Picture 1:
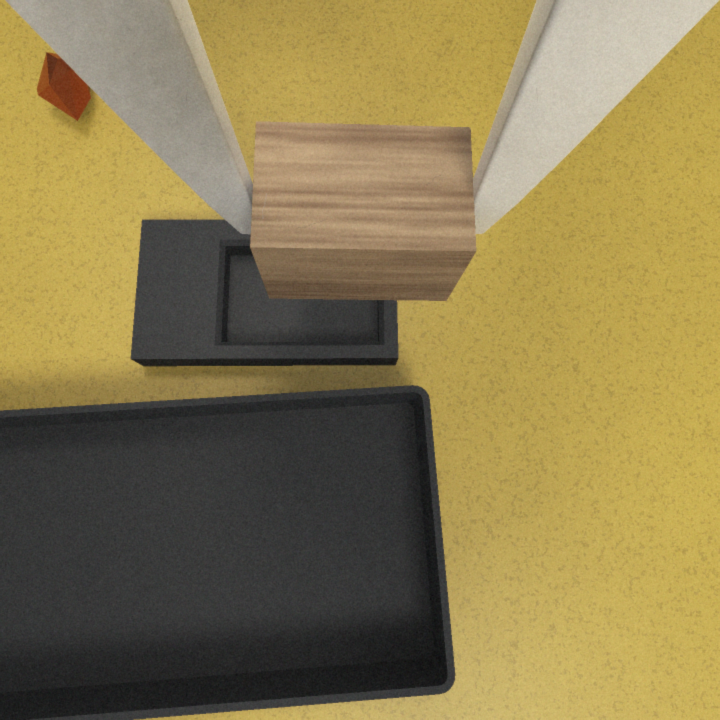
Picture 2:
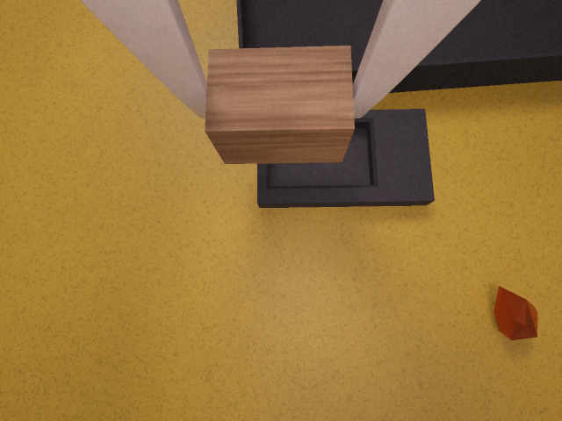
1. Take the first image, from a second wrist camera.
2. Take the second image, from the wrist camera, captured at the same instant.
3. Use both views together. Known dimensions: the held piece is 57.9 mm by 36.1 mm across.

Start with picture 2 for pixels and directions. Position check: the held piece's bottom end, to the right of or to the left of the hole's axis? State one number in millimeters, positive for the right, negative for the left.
-22.1

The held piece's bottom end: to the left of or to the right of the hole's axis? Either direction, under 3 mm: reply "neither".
Left

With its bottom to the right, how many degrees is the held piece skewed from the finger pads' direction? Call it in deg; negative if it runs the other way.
2

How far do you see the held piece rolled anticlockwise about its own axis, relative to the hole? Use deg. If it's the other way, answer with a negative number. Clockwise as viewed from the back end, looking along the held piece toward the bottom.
-1

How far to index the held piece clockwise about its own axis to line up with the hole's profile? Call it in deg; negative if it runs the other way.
-1

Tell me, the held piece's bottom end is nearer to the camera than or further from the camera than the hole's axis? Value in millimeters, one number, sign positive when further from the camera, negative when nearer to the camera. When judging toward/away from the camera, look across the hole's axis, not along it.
-4.0

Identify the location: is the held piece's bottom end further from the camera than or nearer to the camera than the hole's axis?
Nearer

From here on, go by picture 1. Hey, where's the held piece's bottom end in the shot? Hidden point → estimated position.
x=358, y=248

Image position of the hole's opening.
x=300, y=291

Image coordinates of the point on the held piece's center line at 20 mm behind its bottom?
x=361, y=220

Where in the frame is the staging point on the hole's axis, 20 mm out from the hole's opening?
x=296, y=272

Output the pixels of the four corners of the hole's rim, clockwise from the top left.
x=224, y=244, x=377, y=244, x=379, y=340, x=220, y=340

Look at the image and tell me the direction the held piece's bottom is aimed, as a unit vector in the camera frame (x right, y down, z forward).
[-0.04, 0.21, 0.98]

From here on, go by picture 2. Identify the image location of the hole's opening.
x=320, y=152

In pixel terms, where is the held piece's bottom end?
x=282, y=129

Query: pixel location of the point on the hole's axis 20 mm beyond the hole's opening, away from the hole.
x=324, y=139

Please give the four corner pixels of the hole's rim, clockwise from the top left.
x=269, y=122, x=370, y=120, x=374, y=184, x=269, y=185

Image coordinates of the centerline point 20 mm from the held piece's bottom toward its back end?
x=281, y=110

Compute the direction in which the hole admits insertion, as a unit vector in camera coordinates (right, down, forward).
[0.02, 0.21, 0.98]

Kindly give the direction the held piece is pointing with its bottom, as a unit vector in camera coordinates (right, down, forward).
[0.04, 0.21, 0.98]

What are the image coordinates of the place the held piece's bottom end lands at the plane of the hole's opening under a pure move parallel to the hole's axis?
x=284, y=155

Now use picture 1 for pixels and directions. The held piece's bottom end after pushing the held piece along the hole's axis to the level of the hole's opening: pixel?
x=356, y=288
